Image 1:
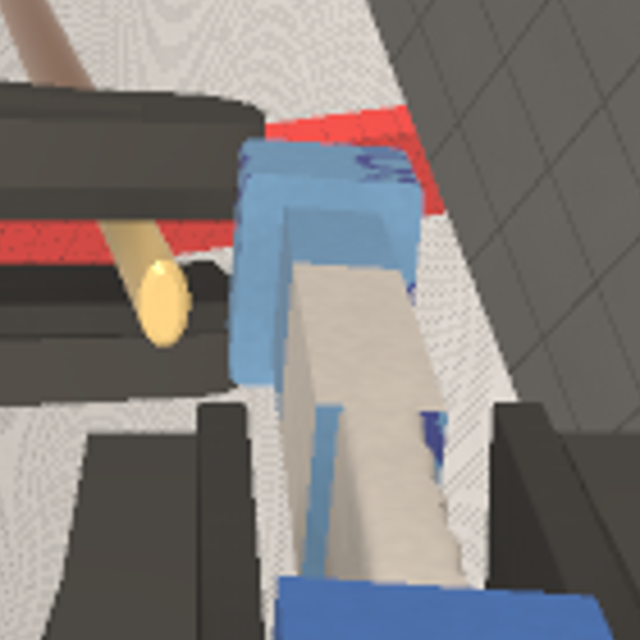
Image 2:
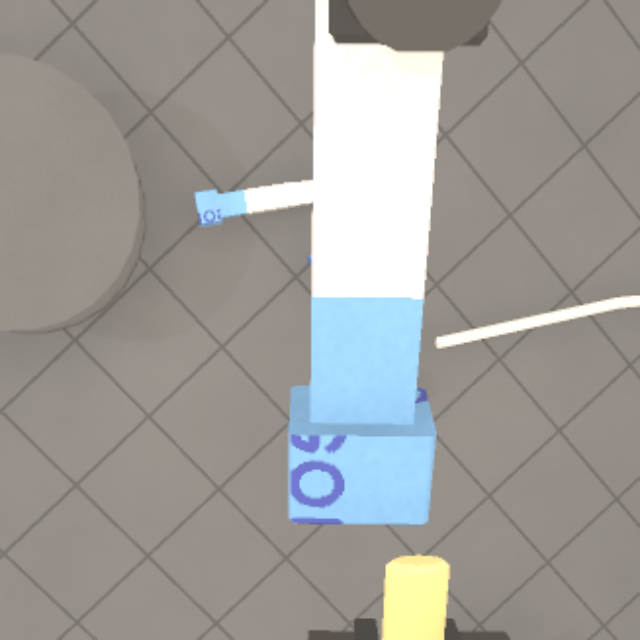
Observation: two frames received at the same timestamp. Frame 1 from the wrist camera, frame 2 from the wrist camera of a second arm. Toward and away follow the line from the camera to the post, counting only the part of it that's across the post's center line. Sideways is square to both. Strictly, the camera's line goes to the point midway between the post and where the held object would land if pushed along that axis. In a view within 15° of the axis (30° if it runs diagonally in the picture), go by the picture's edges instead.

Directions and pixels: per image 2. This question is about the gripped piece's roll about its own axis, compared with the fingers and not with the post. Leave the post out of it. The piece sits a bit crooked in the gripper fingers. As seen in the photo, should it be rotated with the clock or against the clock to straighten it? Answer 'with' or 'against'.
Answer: against
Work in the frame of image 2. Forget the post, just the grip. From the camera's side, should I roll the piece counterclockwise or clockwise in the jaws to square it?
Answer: counterclockwise
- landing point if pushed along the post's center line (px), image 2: [355, 520]
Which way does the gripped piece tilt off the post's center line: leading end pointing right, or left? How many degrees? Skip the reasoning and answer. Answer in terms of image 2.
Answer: left, 1 deg
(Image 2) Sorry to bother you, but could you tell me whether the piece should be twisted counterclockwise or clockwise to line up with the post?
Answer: Counterclockwise
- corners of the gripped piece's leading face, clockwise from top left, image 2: [291, 470], [418, 472], [428, 527], [288, 525]
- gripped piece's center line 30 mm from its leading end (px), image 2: [374, 106]
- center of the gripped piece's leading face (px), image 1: [316, 242]
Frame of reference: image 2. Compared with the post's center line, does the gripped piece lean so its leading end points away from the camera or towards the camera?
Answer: away
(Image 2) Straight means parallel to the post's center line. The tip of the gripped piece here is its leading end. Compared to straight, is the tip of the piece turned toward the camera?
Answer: No
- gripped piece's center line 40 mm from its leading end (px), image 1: [381, 546]
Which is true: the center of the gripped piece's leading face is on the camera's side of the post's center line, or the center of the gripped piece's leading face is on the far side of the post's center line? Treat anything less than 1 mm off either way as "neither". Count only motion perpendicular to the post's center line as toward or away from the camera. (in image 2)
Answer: far side
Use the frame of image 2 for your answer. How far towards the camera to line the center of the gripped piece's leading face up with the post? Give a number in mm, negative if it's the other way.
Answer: 7
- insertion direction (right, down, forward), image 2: [-0.02, 0.91, 0.41]
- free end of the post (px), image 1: [165, 306]
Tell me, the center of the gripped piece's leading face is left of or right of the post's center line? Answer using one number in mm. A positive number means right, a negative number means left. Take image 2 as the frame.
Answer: -5
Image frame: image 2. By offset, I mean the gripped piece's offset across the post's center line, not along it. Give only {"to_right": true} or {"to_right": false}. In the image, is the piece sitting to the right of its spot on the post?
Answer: {"to_right": false}
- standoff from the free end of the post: 2 mm
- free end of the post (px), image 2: [418, 560]
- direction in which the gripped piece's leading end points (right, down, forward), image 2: [-0.02, 0.84, 0.55]
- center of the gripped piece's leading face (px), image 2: [356, 497]
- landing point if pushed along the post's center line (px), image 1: [308, 231]
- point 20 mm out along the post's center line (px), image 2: [435, 296]
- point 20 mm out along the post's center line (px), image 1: [228, 440]
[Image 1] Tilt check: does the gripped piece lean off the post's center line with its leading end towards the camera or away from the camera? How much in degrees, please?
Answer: away, 5 deg
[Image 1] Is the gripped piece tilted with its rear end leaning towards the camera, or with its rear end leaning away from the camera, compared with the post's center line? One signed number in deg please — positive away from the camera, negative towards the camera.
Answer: -5
